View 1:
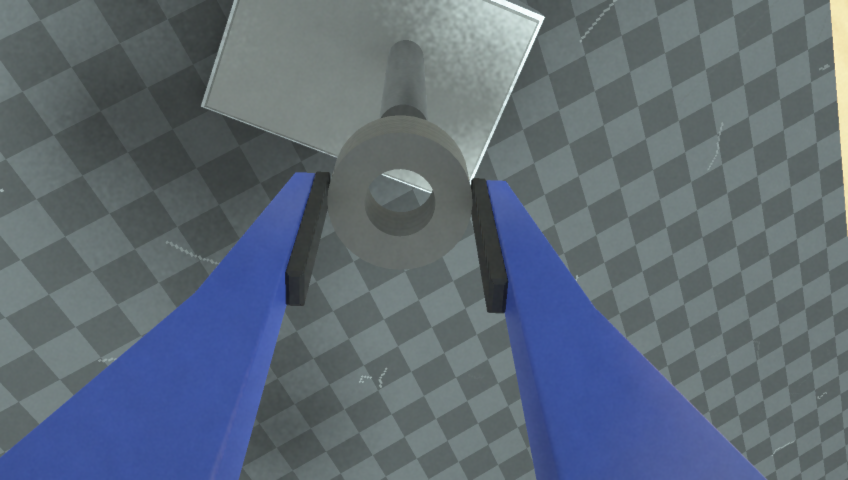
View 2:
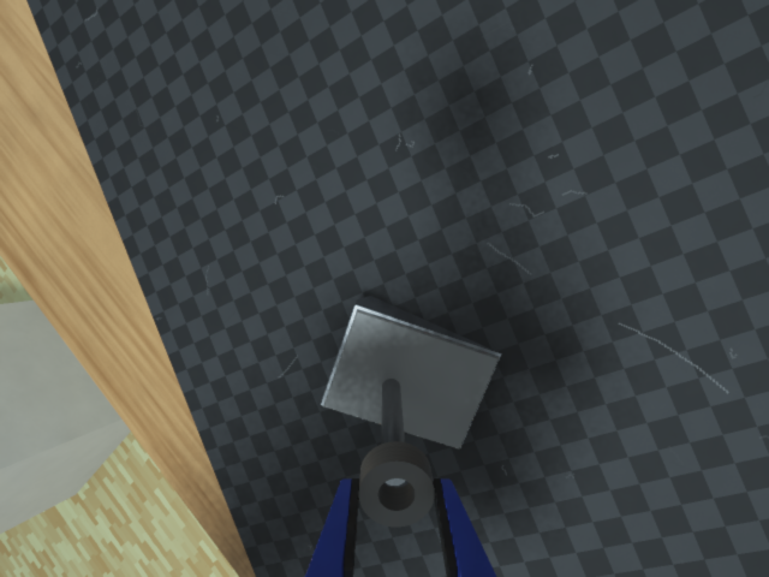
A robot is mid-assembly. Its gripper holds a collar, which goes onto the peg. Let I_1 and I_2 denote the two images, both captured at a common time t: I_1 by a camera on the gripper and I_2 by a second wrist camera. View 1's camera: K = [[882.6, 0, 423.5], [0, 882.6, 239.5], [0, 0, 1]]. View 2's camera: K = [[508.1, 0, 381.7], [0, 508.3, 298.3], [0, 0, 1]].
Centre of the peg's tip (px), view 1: (403, 129)
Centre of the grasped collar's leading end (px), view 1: (400, 181)
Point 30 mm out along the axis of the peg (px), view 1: (401, 189)
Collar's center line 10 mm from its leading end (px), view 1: (400, 202)
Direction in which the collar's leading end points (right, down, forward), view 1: [-0.01, -0.37, 0.93]
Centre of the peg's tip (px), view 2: (394, 474)
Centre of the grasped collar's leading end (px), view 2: (395, 472)
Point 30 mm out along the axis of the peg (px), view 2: (397, 544)
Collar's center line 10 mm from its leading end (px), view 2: (396, 494)
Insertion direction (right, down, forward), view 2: [0.00, -0.26, 0.97]
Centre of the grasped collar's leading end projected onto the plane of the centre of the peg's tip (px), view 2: (395, 457)
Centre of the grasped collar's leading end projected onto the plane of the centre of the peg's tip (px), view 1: (401, 165)

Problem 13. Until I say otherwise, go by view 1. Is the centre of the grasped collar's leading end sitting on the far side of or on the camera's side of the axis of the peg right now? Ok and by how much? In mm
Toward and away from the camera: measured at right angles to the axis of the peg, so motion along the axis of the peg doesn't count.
6.0 mm to the far side
